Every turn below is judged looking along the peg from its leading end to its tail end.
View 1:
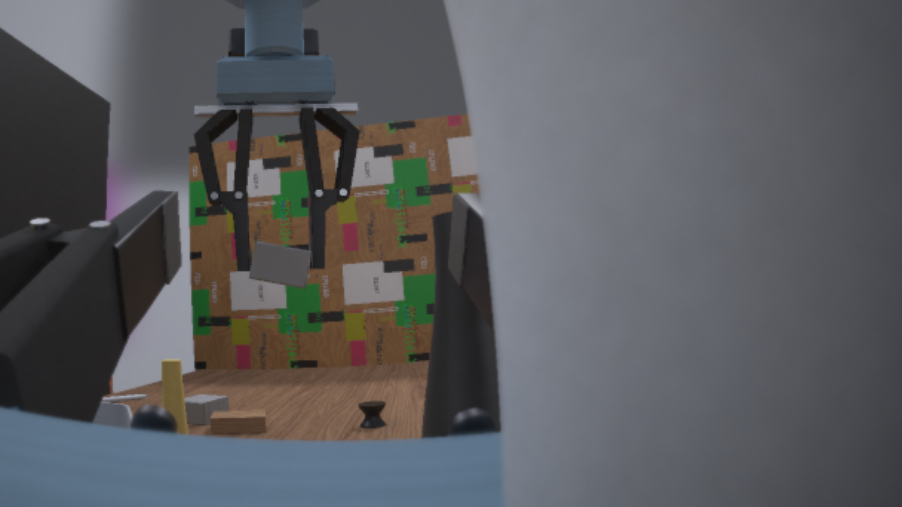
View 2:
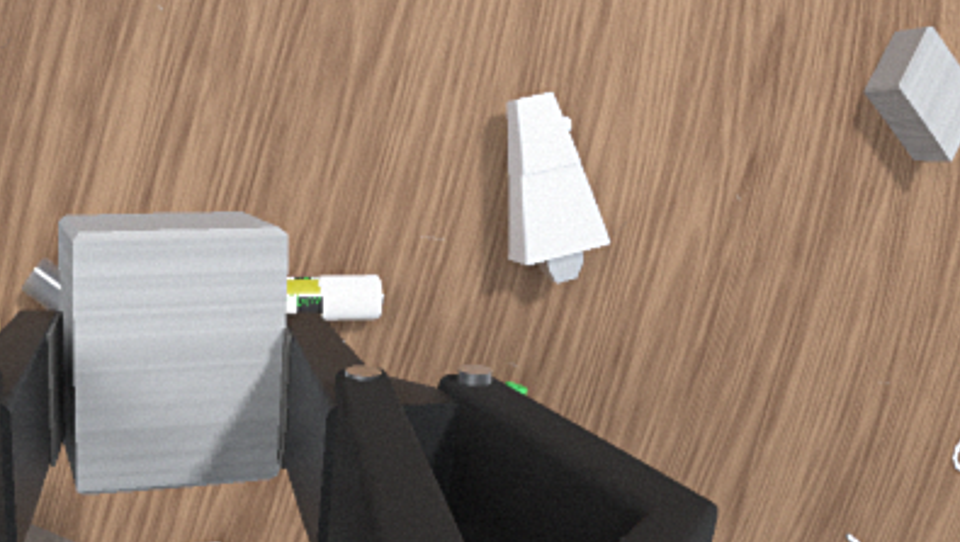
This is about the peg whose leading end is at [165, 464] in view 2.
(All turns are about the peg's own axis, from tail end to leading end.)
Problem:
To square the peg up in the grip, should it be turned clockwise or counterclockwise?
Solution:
Counterclockwise
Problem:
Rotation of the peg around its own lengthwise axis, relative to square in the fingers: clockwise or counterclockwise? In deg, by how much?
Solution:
Clockwise, 12.4°
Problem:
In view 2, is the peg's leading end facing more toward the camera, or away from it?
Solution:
Away
